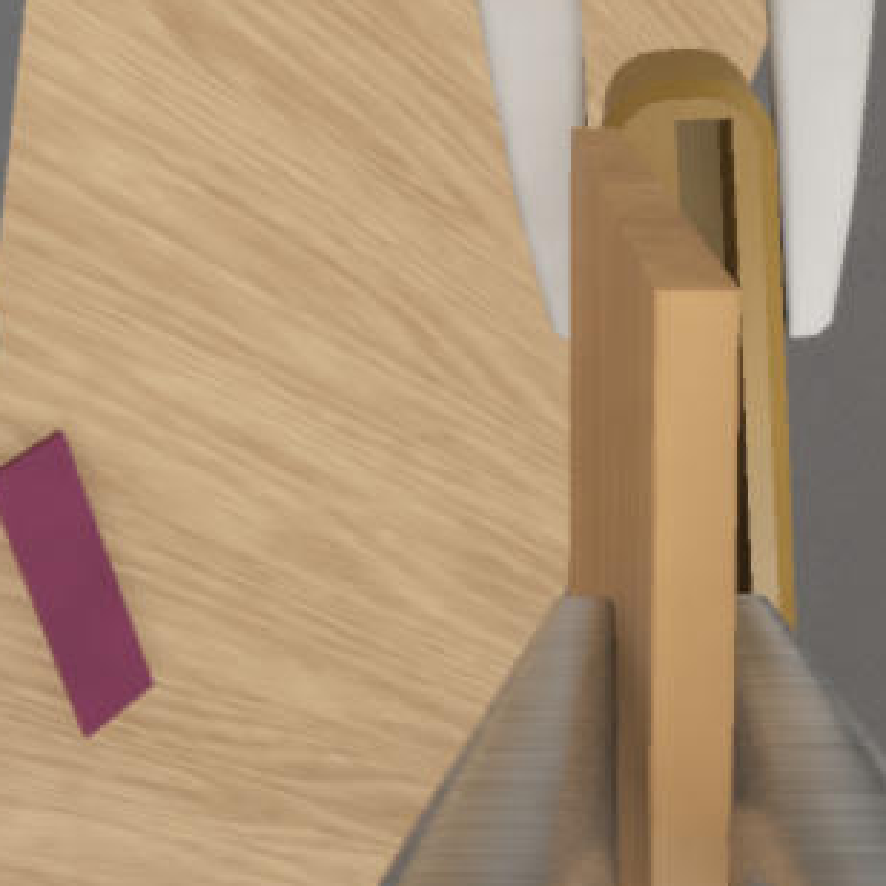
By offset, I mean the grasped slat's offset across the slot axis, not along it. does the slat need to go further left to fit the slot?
no
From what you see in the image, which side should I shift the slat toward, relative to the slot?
The right
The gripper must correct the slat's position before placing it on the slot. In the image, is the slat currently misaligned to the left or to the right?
To the left
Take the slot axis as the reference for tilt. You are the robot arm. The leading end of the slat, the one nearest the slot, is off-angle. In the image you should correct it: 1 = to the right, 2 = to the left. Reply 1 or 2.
1
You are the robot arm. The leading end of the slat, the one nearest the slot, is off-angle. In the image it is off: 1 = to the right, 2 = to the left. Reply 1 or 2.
2
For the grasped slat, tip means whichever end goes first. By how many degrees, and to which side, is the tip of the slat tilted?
6° to the left
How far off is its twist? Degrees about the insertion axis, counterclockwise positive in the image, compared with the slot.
-3
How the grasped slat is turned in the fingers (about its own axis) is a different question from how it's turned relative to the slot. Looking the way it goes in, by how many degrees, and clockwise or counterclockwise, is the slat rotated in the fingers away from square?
It's rotated 3° clockwise away from square.
